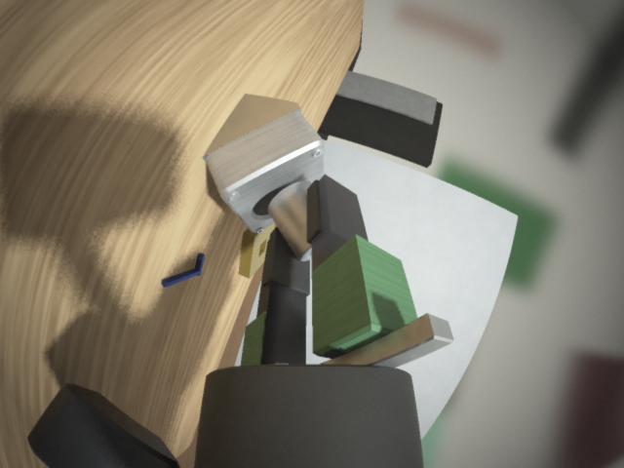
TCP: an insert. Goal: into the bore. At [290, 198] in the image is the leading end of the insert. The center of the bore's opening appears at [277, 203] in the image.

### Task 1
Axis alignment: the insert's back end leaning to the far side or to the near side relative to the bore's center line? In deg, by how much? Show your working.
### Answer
Leading end at [290, 198]
10 mm back along its center line: [300, 213]
If it were straight, that would be at [299, 213]
The difference has a component of 0.1 px to the near side
At about 0.66 px/mm, that's 0.1 / 0.66 = 0.2 mm
Its back end leans asin(0.2 / 10) = 1° that way, so its leading end points to the far side
=> Near side, 1°
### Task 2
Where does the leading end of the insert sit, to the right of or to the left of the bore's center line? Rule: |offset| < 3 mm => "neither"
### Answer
Right
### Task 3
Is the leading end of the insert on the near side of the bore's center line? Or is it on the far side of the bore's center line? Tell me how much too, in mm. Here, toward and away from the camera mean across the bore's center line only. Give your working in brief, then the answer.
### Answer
Leading end at [290, 198], bore at [277, 203]
Gap along the axis ≈ 4.9 mm
Pushed straight in, it lands at [286, 191]
Its miss has a component of 5.1 px to the near side
Scale that way ≈ 0.76 px/mm
Offset = 5.1 / 0.76 = 6.7 mm
=> Near side, 6.7 mm
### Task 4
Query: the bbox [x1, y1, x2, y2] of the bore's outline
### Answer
[254, 186, 299, 218]
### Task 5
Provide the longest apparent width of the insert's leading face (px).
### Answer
52 px
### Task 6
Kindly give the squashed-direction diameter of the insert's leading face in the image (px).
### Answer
22 px
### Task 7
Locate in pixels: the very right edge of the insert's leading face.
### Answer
[312, 184]
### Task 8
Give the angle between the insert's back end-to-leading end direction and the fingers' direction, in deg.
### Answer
41°
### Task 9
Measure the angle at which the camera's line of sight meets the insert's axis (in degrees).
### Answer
65°
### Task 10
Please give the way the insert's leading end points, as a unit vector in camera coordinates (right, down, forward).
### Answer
[-0.54, -0.79, 0.29]
